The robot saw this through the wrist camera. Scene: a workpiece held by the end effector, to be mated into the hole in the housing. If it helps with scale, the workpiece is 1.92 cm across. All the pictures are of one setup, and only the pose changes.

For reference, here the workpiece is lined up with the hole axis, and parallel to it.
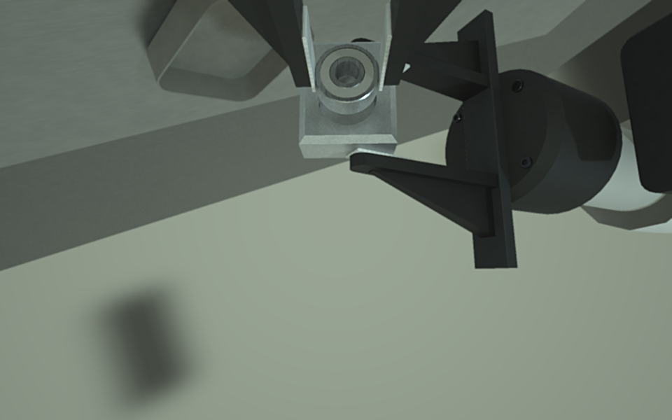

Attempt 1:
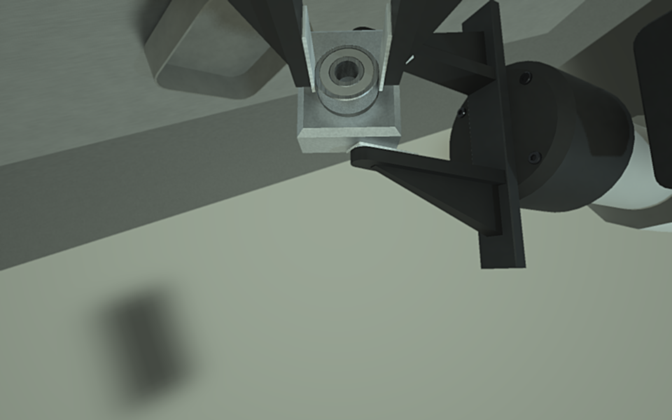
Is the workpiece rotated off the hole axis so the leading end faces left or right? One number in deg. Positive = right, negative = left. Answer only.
3
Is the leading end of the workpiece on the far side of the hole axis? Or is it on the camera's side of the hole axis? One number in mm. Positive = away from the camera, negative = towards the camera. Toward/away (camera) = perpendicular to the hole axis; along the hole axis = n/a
0
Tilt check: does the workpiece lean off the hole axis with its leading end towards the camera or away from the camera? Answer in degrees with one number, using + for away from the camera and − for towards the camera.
-4
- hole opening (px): (348, 88)

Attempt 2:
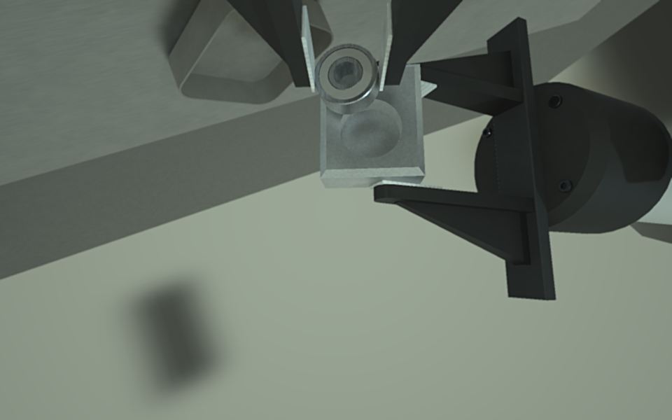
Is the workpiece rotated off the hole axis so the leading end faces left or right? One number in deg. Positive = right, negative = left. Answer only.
6
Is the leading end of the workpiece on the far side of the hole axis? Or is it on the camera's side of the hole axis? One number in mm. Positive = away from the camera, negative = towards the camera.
13
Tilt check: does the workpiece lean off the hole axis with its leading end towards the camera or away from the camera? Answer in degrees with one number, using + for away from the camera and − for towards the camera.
2
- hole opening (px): (370, 127)

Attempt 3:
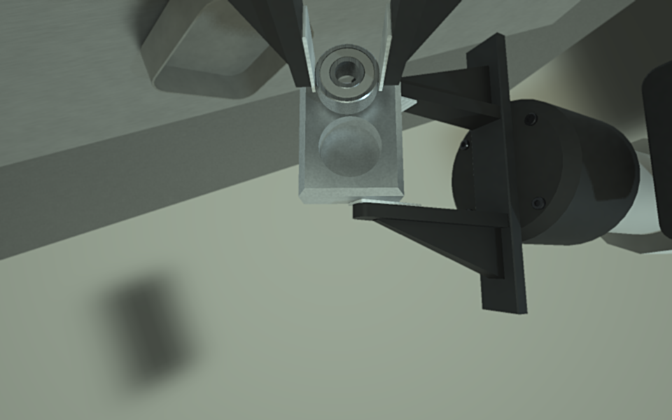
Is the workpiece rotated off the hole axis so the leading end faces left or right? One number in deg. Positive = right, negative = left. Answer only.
0
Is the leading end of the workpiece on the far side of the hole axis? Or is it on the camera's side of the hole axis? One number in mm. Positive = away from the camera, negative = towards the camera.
19
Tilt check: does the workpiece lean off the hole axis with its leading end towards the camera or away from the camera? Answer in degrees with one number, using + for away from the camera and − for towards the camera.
-2
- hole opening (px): (350, 146)

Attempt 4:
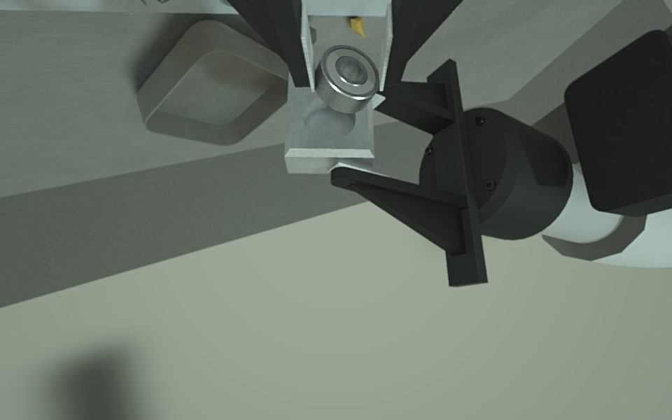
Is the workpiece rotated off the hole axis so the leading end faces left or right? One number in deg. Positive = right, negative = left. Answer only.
-20
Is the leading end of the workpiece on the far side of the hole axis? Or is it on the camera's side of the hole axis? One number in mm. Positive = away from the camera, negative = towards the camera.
-3
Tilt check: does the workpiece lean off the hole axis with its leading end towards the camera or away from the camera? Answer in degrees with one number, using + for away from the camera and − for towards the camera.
-2
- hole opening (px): (329, 117)

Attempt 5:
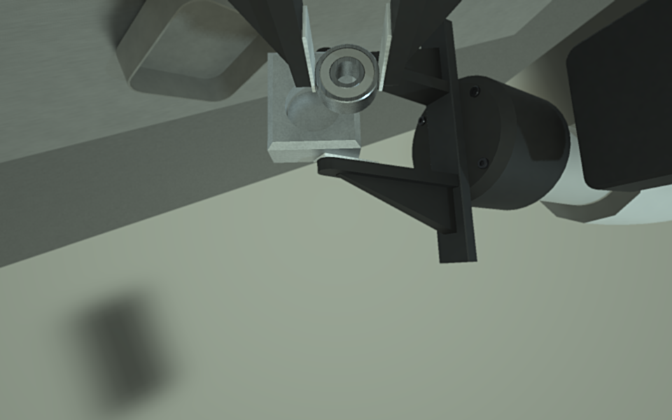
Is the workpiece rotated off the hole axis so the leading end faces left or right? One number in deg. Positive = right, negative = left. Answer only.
3
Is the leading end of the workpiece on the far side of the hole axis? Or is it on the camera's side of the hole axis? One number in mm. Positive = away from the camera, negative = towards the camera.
0
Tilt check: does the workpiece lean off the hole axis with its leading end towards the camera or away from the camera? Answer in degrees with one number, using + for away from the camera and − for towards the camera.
0
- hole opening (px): (312, 105)

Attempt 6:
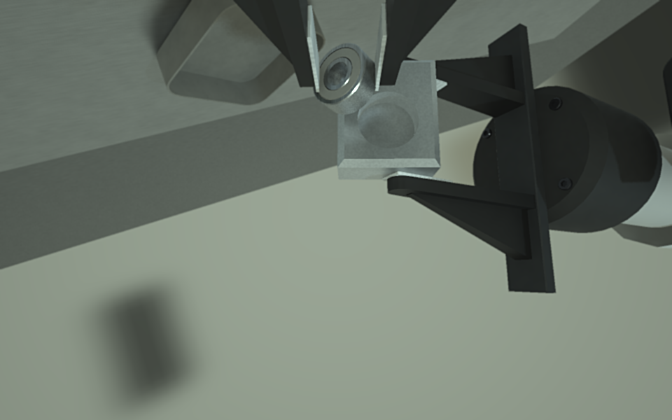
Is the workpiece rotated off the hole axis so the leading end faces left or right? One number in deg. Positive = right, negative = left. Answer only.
33
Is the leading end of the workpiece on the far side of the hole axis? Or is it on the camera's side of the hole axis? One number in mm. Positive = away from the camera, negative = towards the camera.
8
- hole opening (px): (388, 119)

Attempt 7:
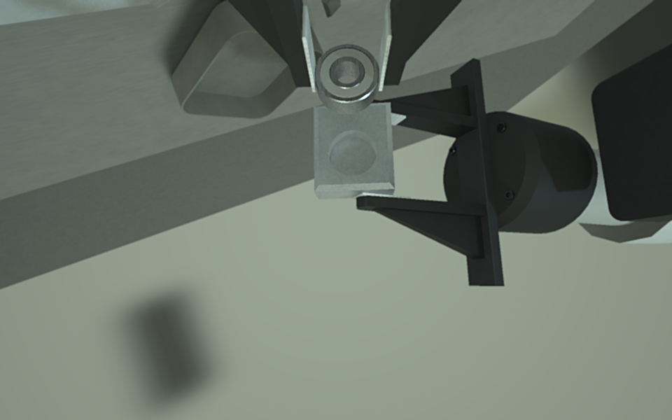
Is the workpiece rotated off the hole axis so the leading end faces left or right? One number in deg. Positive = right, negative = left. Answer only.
-3
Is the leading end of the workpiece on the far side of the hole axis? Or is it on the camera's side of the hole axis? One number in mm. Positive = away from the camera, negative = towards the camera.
9
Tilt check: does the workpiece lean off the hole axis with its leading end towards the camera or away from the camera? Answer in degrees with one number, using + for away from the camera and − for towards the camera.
0
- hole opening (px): (352, 152)
